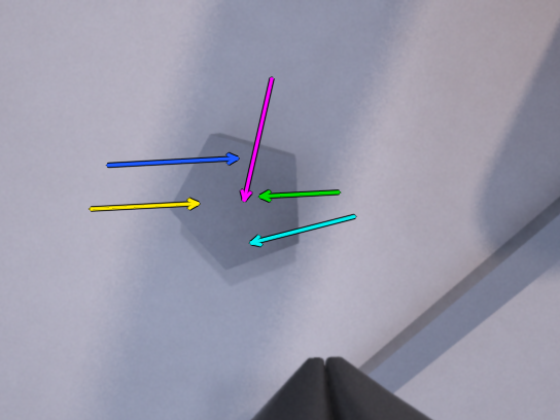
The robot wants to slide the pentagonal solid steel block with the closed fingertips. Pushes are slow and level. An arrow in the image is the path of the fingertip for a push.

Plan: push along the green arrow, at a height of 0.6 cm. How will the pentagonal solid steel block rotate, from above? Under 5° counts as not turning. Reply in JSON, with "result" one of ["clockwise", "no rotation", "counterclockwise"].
{"result": "no rotation"}
